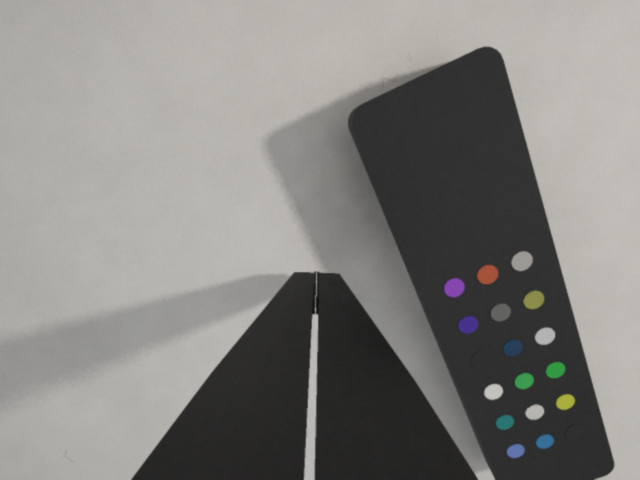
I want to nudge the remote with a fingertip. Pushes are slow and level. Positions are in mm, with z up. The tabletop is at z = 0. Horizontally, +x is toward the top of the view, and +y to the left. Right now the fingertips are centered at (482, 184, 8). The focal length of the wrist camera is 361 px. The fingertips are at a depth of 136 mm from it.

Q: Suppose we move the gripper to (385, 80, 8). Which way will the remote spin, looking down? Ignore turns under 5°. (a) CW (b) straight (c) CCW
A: c
